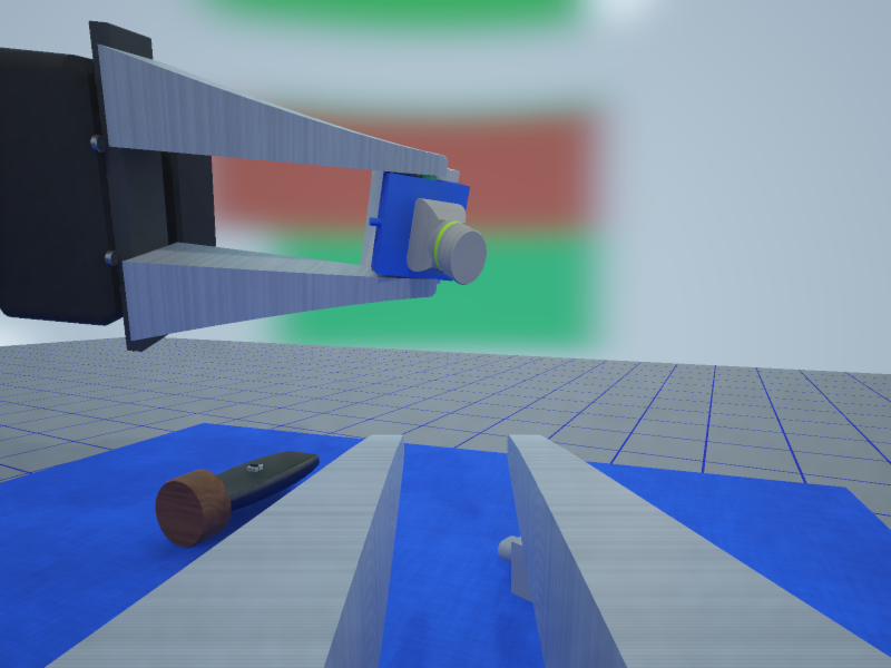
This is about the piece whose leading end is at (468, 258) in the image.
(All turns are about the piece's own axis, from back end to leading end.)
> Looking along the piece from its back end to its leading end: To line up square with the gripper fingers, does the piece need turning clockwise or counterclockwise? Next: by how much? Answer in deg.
Clockwise, 5°
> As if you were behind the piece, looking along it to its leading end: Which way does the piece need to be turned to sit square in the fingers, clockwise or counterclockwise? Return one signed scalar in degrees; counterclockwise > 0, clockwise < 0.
-5
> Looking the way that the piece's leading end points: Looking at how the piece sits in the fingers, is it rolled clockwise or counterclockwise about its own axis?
Counterclockwise
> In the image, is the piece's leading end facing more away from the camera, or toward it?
Toward
